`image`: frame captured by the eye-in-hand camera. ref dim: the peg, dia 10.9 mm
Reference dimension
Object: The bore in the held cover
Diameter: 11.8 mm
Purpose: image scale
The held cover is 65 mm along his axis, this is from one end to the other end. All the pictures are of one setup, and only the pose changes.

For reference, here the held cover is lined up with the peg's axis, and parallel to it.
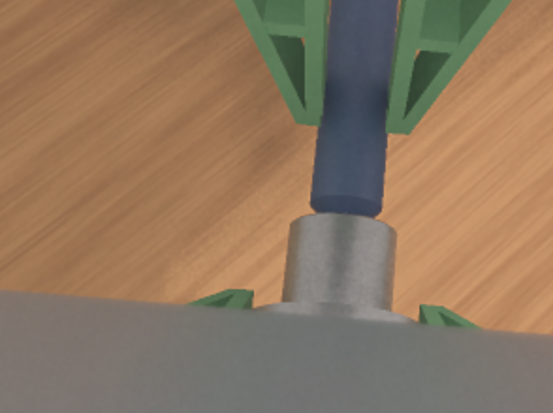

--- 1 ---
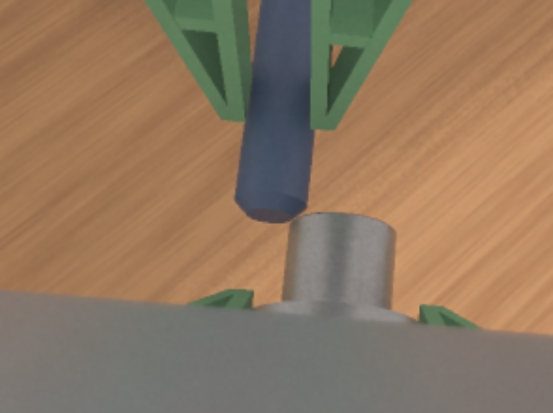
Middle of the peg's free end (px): (269,216)

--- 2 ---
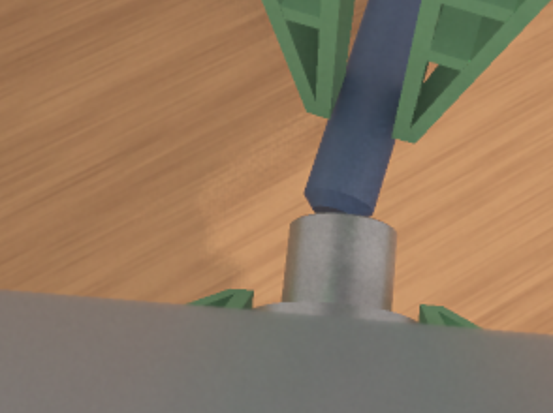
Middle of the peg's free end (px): (334,215)

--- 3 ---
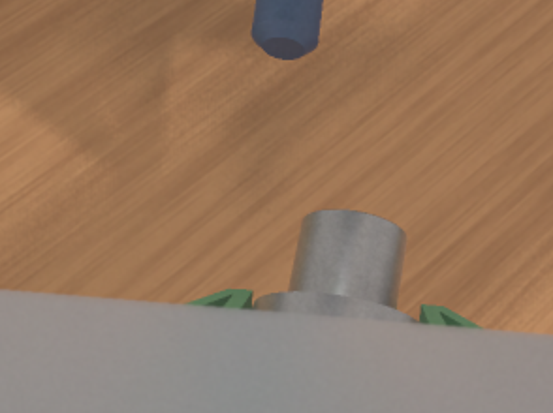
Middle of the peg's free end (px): (283,48)

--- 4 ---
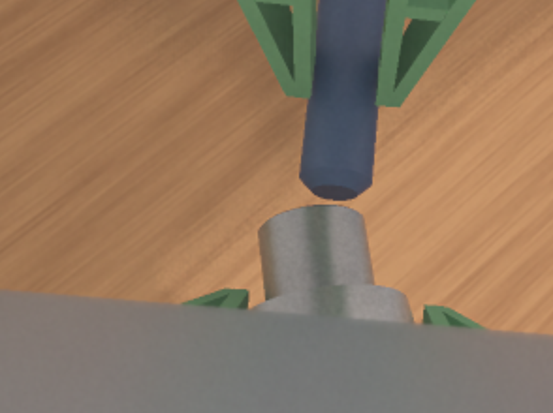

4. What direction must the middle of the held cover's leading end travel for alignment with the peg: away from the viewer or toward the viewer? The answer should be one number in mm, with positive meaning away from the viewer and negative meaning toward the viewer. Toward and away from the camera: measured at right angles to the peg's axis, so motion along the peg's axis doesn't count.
-4
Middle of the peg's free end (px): (334,193)

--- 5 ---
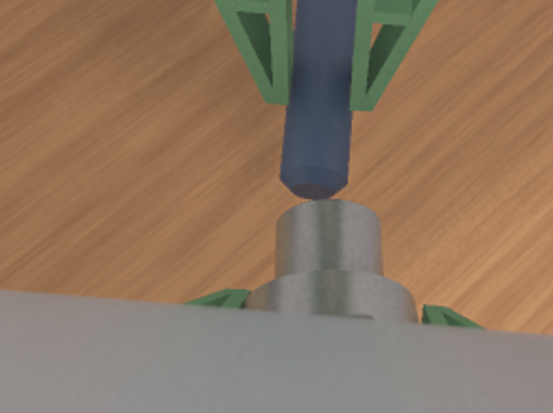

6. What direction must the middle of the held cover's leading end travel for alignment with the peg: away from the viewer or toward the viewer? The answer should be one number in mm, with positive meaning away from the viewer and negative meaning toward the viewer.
+4
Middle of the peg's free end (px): (312,191)

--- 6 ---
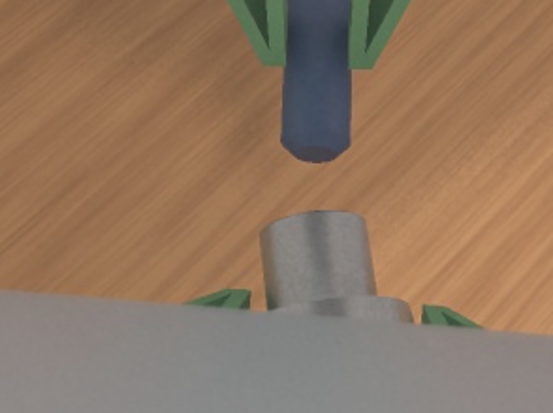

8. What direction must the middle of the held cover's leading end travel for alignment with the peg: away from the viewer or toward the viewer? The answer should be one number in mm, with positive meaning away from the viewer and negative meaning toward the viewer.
+2
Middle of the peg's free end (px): (315,154)

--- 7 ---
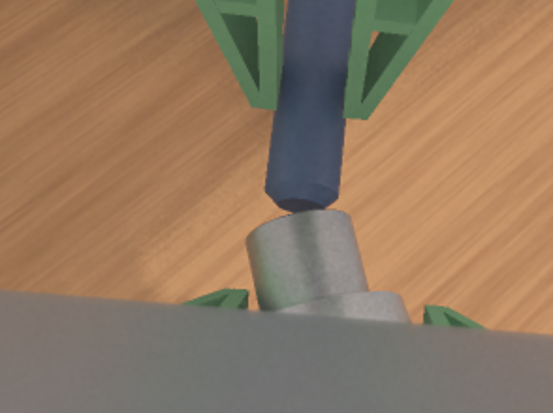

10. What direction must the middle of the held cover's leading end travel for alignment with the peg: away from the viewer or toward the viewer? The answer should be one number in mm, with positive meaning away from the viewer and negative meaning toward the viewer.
-3
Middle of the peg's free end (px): (300,206)
